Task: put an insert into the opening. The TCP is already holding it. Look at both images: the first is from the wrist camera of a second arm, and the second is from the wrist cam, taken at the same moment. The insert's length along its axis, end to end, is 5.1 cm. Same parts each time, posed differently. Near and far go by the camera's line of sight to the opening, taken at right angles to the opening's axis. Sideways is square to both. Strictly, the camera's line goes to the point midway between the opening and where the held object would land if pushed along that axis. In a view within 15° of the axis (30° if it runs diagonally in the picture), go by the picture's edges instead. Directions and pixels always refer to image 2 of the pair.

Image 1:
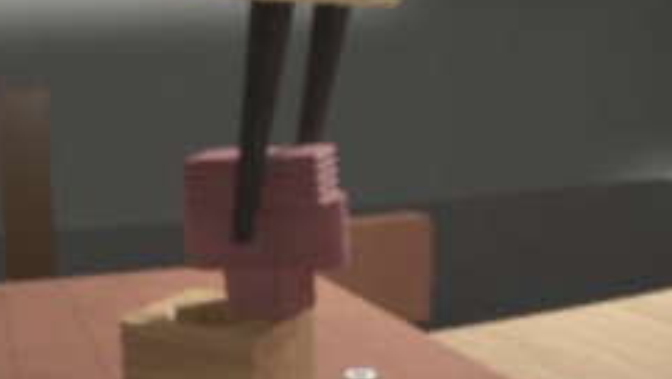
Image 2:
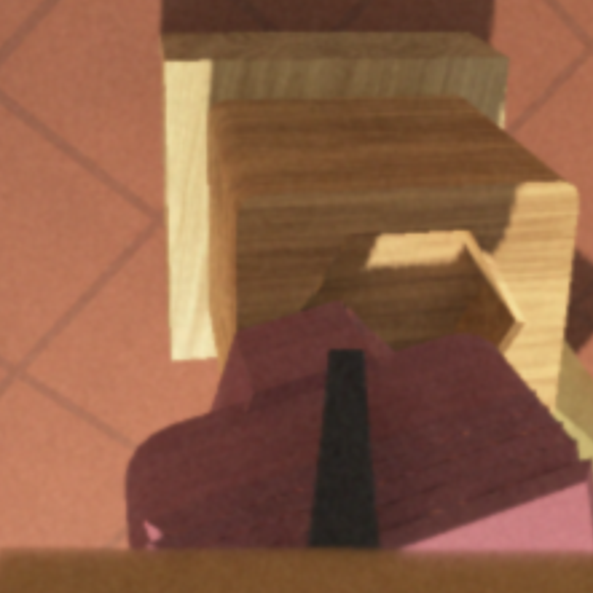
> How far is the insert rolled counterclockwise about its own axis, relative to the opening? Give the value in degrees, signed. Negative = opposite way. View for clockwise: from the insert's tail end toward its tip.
13
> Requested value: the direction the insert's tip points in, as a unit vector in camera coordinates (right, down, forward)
[-0.27, -0.28, 0.92]

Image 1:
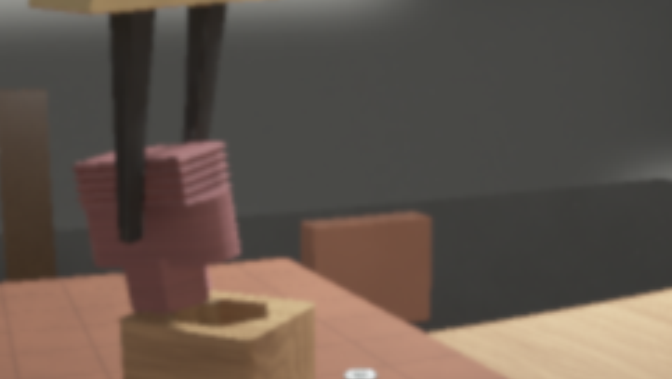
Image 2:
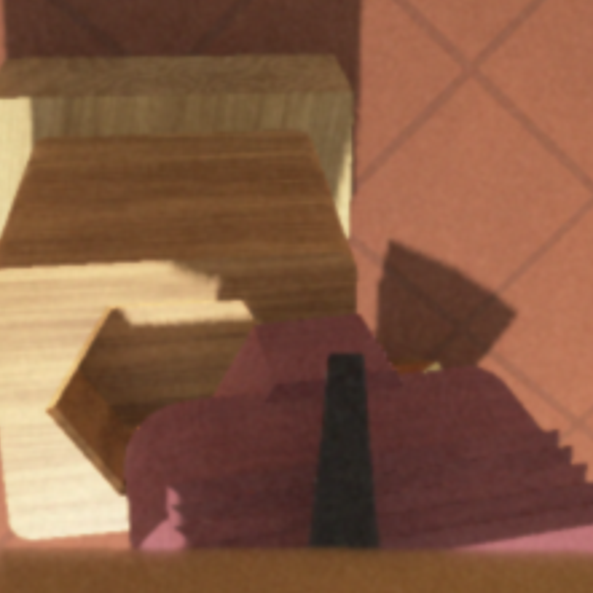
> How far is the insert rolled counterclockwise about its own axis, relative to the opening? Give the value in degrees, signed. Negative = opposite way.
0
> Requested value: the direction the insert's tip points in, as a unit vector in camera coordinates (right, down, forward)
[-0.27, -0.28, 0.92]

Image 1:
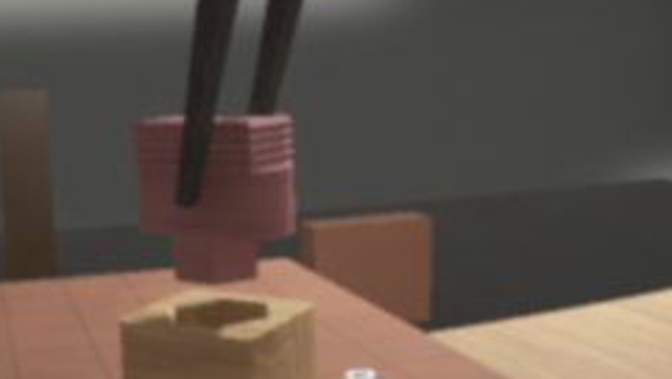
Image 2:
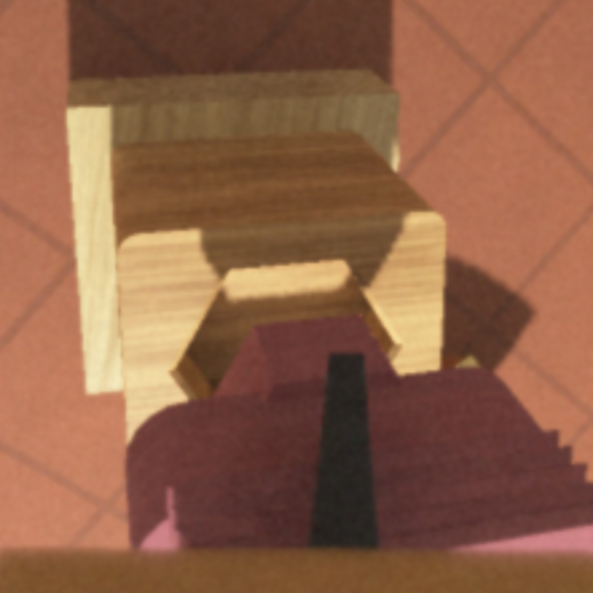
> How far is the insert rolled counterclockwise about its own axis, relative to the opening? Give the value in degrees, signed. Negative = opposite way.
0
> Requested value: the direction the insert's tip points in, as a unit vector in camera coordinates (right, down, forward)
[-0.27, -0.28, 0.92]

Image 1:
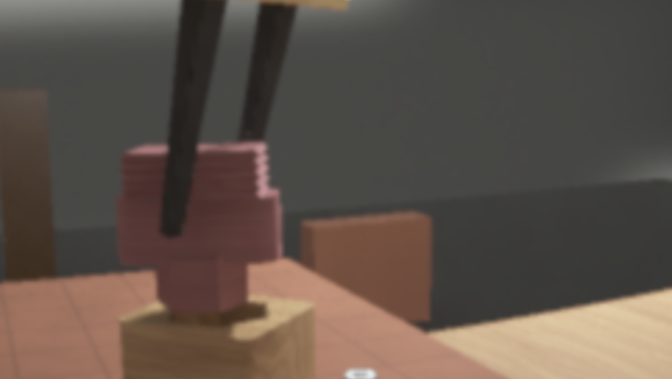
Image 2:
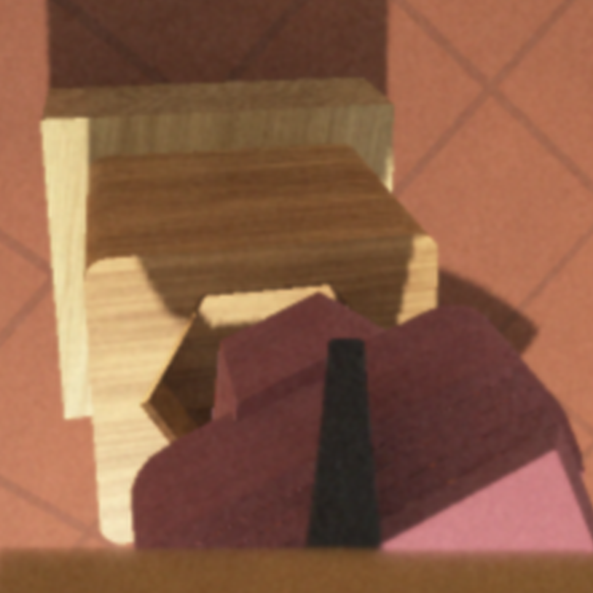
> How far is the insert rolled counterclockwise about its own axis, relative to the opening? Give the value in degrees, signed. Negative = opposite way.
24
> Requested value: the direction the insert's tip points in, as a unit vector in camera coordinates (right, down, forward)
[-0.27, -0.28, 0.92]
